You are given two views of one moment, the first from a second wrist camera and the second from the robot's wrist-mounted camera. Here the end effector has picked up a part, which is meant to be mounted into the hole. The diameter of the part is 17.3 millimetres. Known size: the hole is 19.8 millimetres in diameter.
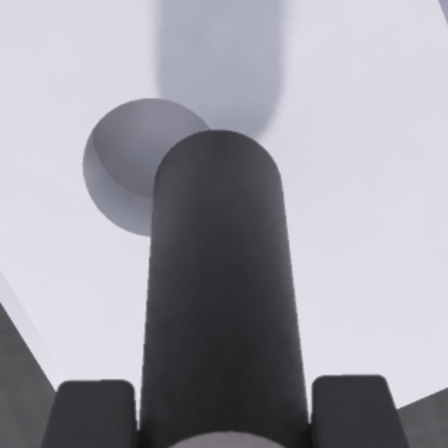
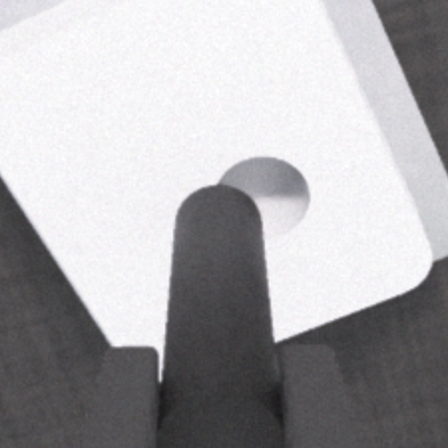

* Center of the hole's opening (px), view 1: x=153, y=169
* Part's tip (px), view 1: x=218, y=191
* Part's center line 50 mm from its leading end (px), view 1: x=223, y=393
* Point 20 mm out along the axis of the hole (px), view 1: x=146, y=216
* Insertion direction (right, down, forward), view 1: [-0.05, -0.51, 0.86]
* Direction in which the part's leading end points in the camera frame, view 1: [-0.06, -0.61, 0.79]
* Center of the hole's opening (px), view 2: x=262, y=198
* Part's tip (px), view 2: x=218, y=225
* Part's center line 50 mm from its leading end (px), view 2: x=219, y=365
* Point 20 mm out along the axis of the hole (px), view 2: x=267, y=252
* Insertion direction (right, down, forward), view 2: [0.00, -0.45, 0.89]
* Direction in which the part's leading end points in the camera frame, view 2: [0.01, -0.34, 0.94]
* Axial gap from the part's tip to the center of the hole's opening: 10 mm
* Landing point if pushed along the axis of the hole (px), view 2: x=217, y=199
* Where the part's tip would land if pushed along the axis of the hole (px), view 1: x=218, y=169
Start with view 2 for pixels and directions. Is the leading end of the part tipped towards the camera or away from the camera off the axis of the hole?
Away
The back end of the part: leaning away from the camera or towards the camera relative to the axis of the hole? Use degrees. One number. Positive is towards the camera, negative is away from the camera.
6.7
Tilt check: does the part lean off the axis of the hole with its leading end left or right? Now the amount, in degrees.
Right, 0.3°
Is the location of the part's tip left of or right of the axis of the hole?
Left
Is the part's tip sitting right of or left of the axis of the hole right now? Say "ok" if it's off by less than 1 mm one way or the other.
Left
